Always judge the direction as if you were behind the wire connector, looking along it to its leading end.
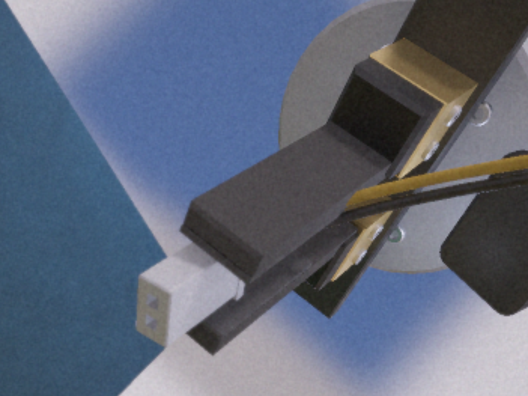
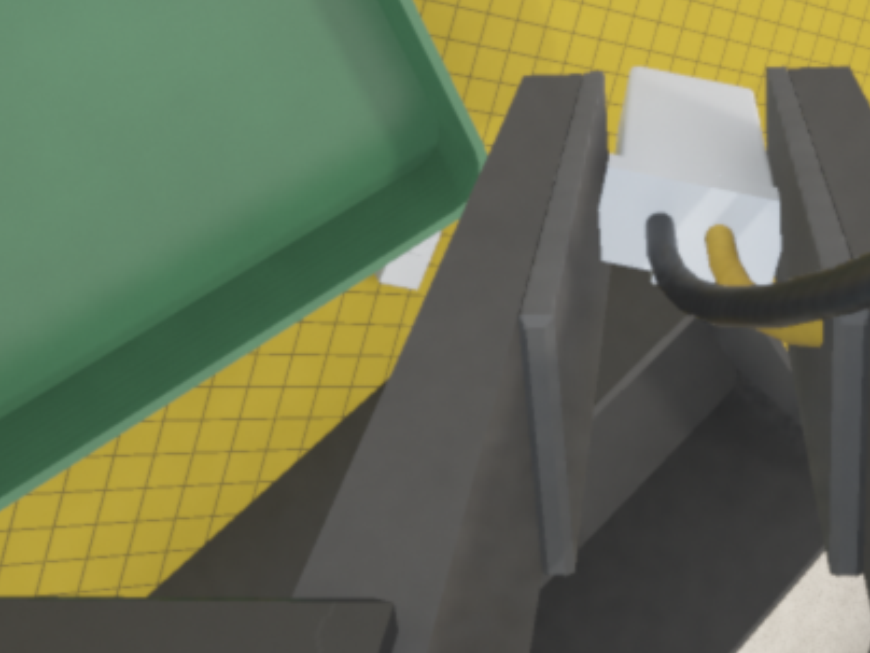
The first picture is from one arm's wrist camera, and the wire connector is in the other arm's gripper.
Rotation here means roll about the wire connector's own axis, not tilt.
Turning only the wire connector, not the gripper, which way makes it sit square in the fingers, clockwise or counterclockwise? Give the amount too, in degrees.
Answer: Counterclockwise, 14 deg

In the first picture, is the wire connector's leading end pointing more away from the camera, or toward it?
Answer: Toward

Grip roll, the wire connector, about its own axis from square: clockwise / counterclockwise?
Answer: Clockwise
